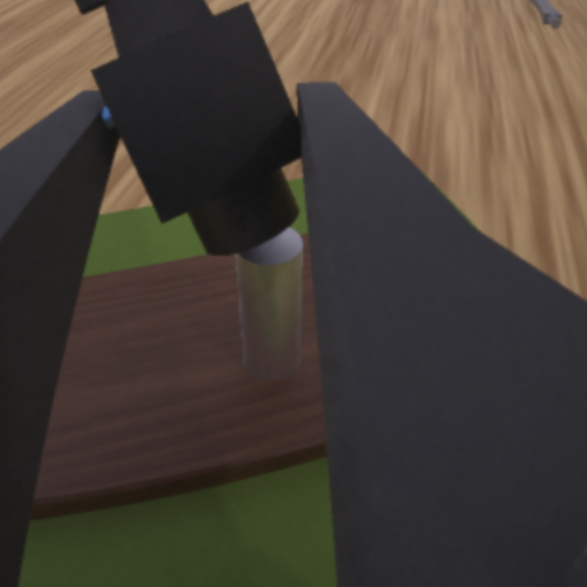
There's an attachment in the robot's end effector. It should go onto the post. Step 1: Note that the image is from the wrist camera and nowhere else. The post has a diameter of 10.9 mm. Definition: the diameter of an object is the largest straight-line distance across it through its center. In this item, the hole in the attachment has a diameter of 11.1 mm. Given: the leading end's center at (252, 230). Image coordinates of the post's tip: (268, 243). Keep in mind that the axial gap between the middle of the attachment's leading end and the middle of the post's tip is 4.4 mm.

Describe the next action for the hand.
Swing the attachment's tail end 21° right and 17° closer to the camera, pivoting on its leading end. Shift the attachment 2.4 mm right and 2.3 mm farther from the camera. Then slide it straight on.
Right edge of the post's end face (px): (302, 242)
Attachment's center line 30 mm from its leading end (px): (171, 49)
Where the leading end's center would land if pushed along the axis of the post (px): (253, 252)
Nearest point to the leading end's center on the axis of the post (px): (268, 221)
